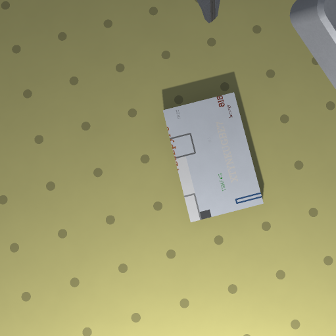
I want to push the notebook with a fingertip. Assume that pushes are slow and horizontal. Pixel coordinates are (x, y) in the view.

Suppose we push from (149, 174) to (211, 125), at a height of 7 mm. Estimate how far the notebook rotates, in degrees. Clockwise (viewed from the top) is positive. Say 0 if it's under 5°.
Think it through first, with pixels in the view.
In the view, it goes mostly right.
The center of mass is at (212, 156).
The push's line passes above the center of mass.
Pushing right, above the center of mass, turns it clockwise.
Answer: 35
